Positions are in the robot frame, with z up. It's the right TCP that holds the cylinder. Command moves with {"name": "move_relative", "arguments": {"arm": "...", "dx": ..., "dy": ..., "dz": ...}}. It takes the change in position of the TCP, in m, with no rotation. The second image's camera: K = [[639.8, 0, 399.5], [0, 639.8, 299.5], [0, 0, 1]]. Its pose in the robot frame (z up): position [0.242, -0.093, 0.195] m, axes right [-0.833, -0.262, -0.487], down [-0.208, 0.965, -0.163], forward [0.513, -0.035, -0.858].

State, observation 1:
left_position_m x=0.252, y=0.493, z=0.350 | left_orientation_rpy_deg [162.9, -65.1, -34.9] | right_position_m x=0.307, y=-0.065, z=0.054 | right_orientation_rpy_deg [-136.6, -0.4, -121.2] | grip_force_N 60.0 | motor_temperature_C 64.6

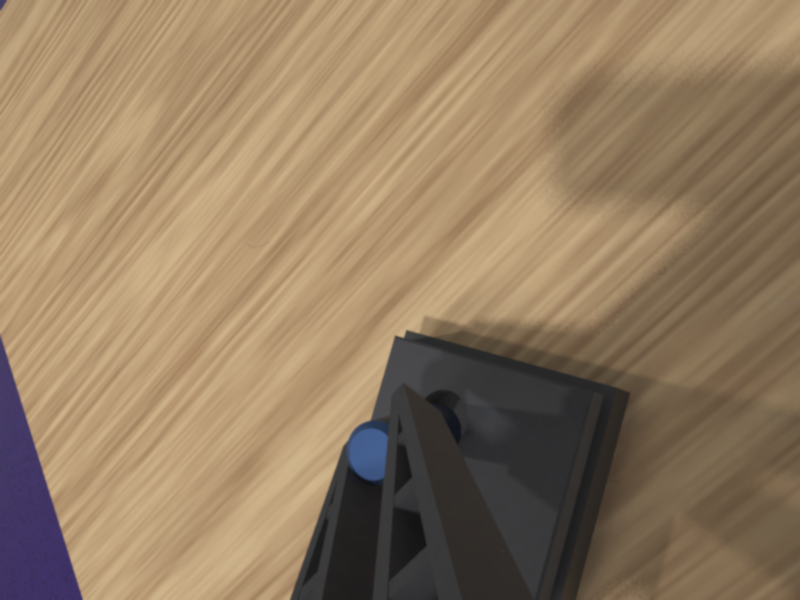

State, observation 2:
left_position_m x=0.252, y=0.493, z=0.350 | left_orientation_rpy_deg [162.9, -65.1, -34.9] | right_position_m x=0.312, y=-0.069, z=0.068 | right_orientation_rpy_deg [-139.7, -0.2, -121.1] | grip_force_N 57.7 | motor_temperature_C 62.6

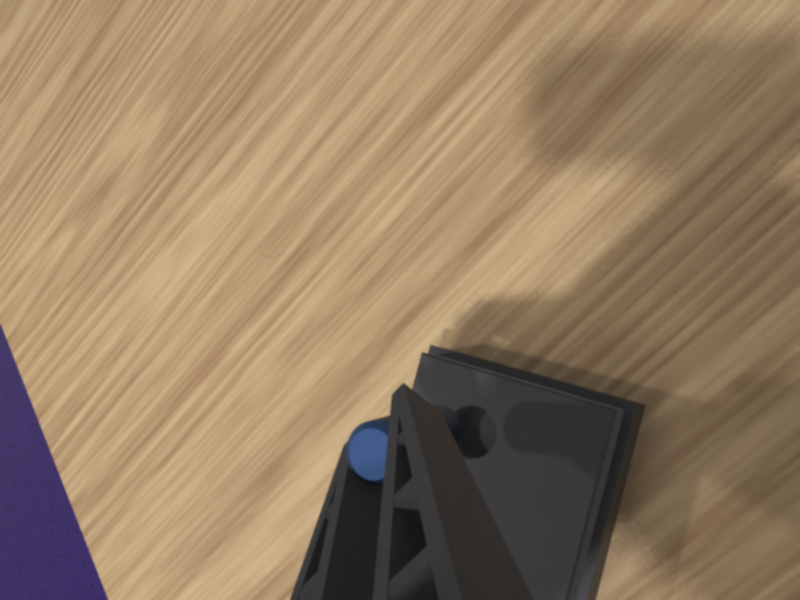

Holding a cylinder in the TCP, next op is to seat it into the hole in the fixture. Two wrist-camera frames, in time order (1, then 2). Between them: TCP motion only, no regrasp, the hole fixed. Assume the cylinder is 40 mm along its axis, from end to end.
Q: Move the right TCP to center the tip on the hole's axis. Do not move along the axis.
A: {"name": "move_relative", "arguments": {"arm": "right", "dx": -0.001, "dy": 0.001, "dz": 0.000}}

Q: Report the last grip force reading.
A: 57.7 N
